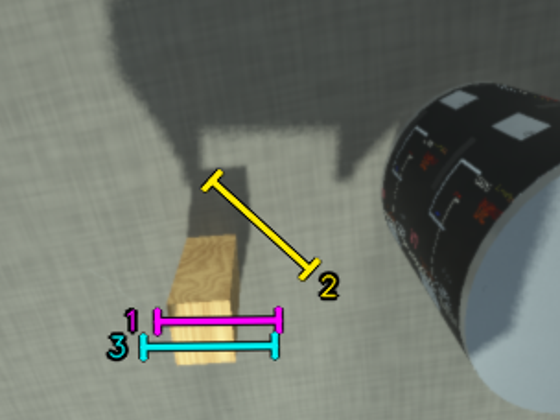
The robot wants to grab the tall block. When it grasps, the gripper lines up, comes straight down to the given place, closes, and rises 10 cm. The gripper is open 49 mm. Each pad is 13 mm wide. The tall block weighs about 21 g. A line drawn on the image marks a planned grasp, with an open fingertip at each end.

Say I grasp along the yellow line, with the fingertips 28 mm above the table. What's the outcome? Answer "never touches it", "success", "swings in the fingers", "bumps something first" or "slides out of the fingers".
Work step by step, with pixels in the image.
Open fingertips: (212, 180) and (309, 269)
Way in: clear.
Between the pads: nothing. They close 9 mm to the side of it.
Answer: never touches it
